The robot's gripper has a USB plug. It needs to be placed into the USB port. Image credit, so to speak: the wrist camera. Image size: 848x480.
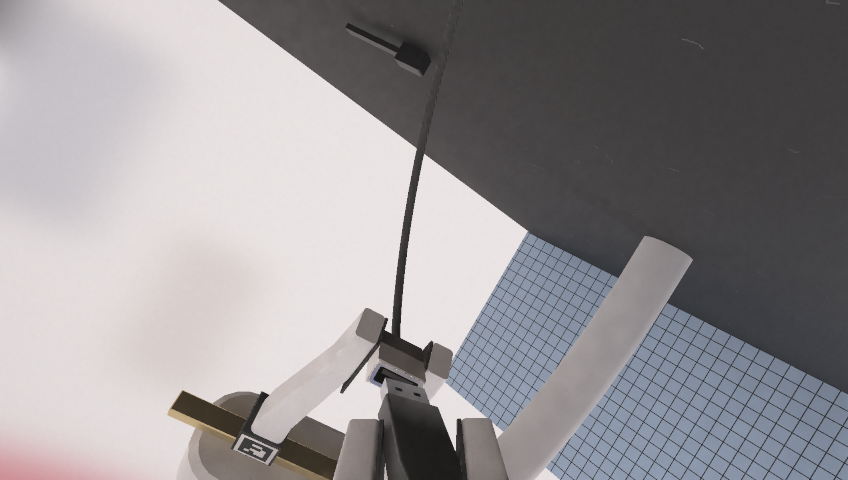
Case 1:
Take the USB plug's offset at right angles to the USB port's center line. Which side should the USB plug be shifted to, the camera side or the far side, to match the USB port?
The camera side, 1 mm.

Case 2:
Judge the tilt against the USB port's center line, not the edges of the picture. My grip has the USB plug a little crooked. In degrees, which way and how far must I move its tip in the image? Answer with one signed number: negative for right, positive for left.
-6°

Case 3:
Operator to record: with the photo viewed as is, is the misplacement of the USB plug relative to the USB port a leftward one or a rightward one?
Rightward

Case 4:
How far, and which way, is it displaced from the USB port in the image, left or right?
2 mm right

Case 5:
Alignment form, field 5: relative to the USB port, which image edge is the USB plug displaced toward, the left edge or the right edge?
Right edge

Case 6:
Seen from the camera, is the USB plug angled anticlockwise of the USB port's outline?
Yes

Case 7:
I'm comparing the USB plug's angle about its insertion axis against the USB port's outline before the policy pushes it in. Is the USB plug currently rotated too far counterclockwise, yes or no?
Yes.

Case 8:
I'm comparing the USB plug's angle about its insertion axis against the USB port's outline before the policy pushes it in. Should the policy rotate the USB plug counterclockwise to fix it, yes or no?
No.

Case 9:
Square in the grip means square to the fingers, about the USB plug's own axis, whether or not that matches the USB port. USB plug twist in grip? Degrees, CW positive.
+21°

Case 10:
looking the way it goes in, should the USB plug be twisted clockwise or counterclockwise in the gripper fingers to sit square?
counterclockwise

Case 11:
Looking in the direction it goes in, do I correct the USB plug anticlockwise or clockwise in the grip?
anticlockwise
